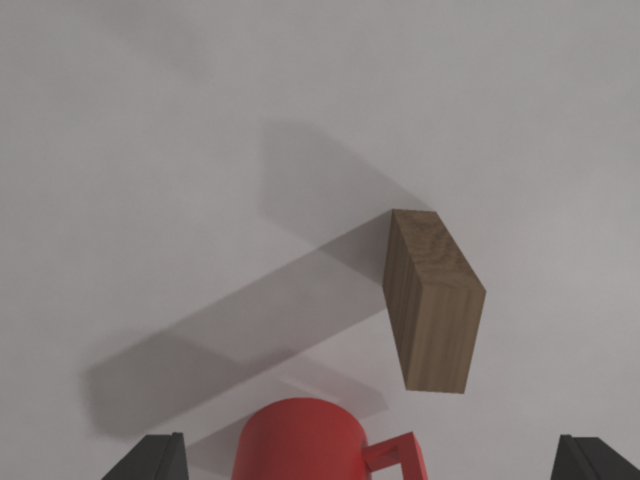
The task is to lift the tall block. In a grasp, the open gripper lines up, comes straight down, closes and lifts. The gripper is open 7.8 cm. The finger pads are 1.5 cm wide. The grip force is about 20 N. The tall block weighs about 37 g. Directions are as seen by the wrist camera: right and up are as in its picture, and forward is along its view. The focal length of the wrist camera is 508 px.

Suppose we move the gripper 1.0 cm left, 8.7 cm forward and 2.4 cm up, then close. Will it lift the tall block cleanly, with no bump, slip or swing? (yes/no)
no

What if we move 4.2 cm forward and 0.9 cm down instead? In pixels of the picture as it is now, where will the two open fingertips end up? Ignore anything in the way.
(224, 427) and (487, 429)

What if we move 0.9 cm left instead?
(143, 457) and (509, 459)

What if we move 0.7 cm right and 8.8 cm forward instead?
(263, 360) and (465, 360)

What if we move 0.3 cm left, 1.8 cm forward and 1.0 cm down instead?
(195, 468) and (510, 469)
